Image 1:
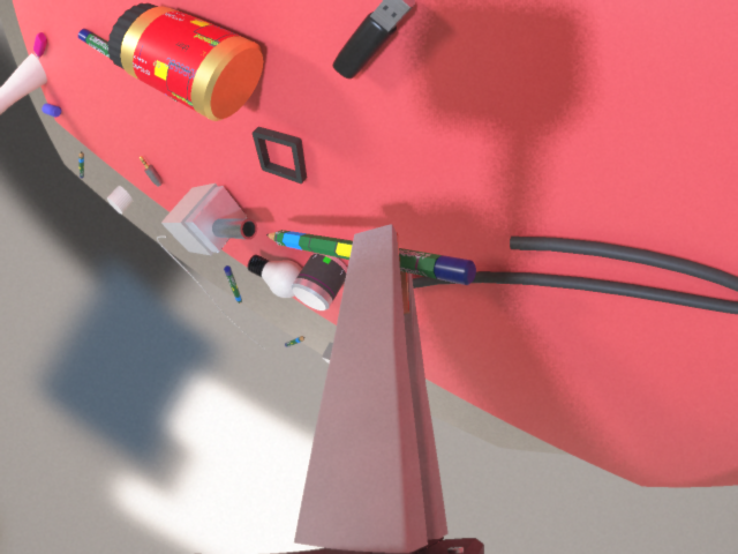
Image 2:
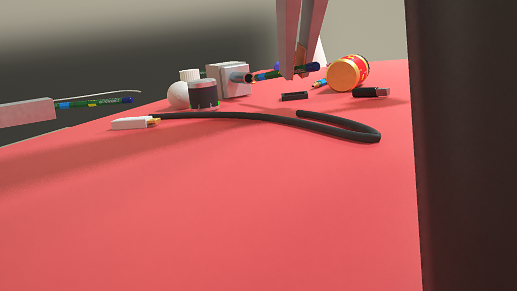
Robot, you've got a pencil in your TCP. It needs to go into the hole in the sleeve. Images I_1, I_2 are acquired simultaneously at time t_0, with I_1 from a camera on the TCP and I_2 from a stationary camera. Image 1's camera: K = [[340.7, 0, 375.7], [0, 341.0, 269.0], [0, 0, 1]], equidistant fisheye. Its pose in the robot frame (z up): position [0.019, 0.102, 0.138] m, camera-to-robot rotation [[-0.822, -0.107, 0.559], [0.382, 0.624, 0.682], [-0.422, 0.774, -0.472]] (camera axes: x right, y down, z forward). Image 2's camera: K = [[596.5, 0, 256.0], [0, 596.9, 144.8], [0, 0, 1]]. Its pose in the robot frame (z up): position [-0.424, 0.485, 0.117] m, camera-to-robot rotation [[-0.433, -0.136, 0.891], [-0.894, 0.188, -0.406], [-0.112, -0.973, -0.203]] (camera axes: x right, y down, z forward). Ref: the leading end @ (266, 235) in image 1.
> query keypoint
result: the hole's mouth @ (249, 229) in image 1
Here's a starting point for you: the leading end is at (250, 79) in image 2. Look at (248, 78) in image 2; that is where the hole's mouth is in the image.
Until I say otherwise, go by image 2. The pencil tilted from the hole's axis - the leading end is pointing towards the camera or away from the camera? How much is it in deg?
1° towards

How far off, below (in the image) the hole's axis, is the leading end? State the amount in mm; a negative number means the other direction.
0.6

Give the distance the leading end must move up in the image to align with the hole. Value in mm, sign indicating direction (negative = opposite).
0.6

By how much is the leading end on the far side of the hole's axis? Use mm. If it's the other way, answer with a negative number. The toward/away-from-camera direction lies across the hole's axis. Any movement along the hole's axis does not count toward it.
-4.5

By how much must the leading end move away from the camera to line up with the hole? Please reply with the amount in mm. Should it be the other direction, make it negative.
4.5
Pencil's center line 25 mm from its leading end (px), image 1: (288, 238)
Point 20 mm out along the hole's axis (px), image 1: (267, 229)
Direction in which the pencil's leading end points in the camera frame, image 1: [-0.75, -0.17, 0.64]
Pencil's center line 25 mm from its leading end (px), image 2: (261, 77)
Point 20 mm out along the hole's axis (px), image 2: (256, 78)
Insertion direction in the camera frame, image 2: [-0.43, -0.14, 0.89]
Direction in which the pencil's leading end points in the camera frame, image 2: [-0.46, -0.01, 0.89]
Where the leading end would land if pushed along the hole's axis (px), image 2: (245, 78)
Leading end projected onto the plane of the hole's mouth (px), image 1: (252, 234)

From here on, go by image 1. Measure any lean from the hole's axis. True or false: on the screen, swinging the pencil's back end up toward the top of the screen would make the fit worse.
False

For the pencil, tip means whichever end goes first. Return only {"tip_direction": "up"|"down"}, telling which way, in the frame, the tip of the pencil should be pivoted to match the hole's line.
{"tip_direction": "down"}
